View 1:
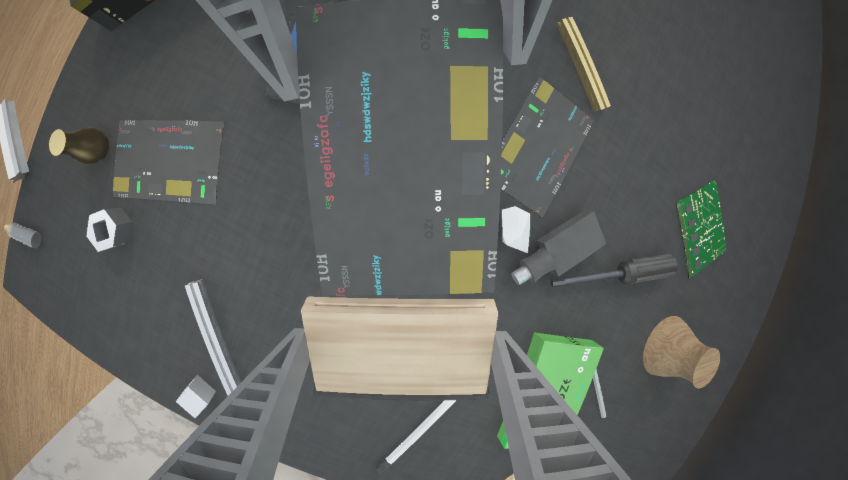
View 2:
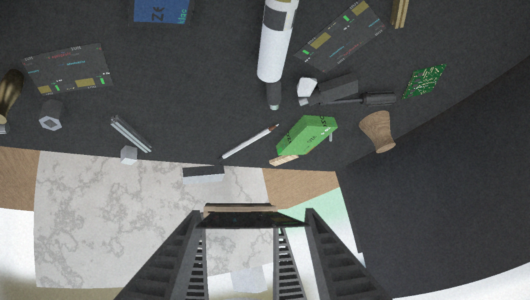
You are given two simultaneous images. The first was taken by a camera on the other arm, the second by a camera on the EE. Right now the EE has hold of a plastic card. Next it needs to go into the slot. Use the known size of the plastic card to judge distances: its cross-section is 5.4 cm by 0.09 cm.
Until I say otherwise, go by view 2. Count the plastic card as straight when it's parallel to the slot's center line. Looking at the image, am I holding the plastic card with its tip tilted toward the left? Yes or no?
No
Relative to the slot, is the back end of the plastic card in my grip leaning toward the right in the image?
No
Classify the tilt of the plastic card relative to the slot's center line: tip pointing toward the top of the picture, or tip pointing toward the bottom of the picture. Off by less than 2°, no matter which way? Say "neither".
neither
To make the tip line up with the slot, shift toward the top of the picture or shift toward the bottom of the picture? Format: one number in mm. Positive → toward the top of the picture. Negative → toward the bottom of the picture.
0.0
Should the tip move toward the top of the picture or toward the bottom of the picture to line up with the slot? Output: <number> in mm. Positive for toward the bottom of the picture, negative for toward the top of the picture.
0.0
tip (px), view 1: (407, 294)
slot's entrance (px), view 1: (398, 306)
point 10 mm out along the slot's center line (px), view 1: (398, 278)
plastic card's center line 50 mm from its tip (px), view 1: (401, 130)
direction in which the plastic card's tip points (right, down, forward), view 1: [0.02, 0.92, 0.40]
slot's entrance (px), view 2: (241, 212)
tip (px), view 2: (244, 212)
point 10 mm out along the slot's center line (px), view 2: (241, 213)
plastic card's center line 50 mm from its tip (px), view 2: (249, 219)
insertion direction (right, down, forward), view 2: [-0.16, 0.17, 0.97]
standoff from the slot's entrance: 4.4 mm
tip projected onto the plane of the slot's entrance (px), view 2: (244, 212)
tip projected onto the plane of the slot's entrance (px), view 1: (407, 306)
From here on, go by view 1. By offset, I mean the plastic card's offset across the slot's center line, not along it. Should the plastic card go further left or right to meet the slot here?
left
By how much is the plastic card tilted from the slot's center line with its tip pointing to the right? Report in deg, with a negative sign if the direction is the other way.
2
